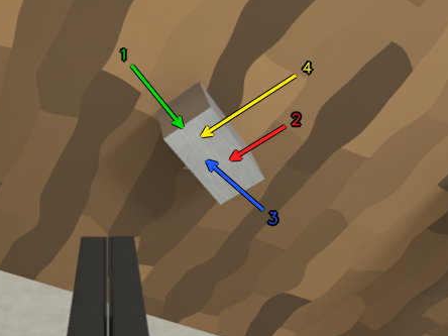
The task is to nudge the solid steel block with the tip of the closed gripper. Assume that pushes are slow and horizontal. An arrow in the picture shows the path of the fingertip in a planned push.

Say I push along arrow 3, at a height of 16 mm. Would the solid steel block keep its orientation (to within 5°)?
No.
